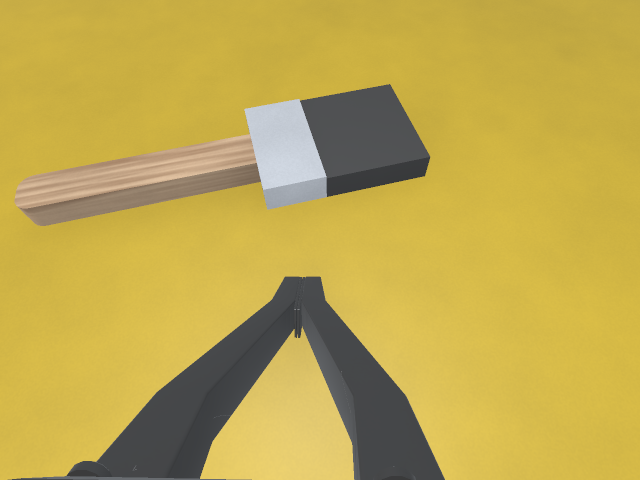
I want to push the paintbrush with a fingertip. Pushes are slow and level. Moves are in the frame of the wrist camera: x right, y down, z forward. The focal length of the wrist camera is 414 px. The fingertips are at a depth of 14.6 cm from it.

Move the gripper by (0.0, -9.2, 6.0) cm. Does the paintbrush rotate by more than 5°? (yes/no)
yes
